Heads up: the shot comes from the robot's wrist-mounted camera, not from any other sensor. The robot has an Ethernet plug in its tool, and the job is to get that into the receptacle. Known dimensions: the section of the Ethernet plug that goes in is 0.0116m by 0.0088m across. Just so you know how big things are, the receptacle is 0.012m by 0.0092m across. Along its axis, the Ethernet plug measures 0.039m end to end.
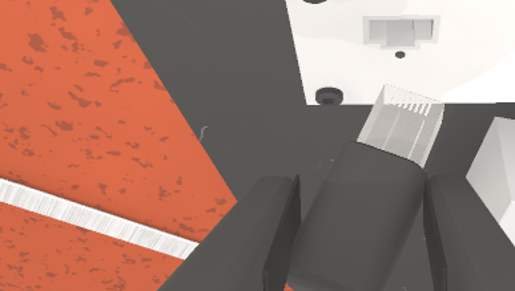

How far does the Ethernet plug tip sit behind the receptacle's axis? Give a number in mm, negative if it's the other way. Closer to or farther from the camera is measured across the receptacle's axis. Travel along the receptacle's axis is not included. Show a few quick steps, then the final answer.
Tip at (413, 102), receptacle at (401, 30)
Gap along the axis ≈ 13.2 mm
Pushed straight in, it lands at (411, 42)
Its miss has a component of 13.2 px away from the viewer
Scale that way ≈ 2.88 px/mm
Offset = 13.2 / 2.88 = 4.6 mm
=> 4.6
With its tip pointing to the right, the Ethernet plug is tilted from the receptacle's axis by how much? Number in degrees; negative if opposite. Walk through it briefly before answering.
Tip at (413, 102)
30 mm back along its center line: (350, 245)
If it were straight, that would be at (420, 264)
The difference has a component of 69.2 px to the left
At about 6.17 px/mm, that's 69.2 / 6.17 = 11.2 mm
Its back end leans asin(11.2 / 30) = 22° that way, so its tip points to the right
=> 22
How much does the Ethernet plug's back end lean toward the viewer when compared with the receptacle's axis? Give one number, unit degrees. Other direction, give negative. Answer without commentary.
8
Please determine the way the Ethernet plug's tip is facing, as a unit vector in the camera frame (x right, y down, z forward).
[0.37, -0.74, 0.55]
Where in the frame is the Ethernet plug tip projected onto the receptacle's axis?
(403, 91)
